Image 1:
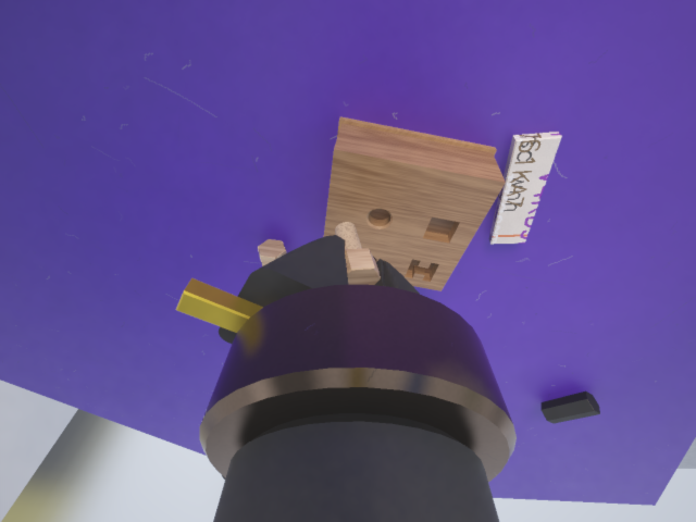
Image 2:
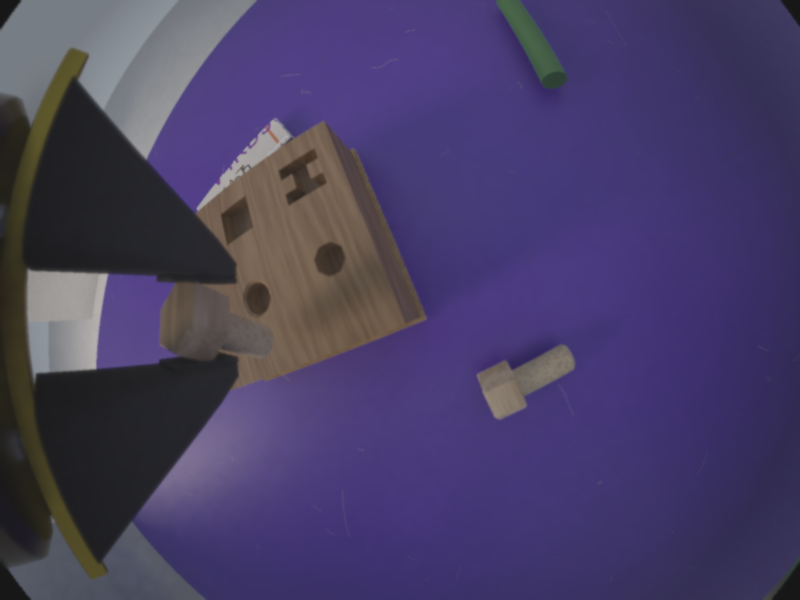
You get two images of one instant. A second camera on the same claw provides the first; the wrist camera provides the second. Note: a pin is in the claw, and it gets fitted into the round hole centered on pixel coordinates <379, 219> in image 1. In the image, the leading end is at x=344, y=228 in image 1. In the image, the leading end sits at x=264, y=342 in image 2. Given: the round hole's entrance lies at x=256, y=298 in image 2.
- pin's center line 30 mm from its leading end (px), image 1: x=357, y=274
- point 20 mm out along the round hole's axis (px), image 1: x=377, y=245
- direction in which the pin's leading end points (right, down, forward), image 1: [-0.20, -0.74, 0.64]
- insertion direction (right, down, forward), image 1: [0.11, -0.71, 0.70]
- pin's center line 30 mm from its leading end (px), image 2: x=187, y=318
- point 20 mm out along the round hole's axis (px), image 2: x=215, y=298
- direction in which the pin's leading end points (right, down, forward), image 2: [0.31, 0.31, 0.90]
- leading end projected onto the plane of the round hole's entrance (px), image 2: x=278, y=339
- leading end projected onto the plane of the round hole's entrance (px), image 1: x=346, y=218
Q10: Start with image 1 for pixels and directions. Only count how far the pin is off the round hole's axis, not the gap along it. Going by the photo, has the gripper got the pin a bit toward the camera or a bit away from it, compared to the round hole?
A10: A bit away from the camera, 2.3 mm.
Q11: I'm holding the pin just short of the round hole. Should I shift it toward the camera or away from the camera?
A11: I should shift it toward the camera.
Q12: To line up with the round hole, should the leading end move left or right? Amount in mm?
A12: right, 16.8 mm
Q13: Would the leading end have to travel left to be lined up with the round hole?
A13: no
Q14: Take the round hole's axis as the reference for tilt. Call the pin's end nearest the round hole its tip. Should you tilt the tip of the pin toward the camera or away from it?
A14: away
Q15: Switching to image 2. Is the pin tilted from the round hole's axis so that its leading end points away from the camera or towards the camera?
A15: towards
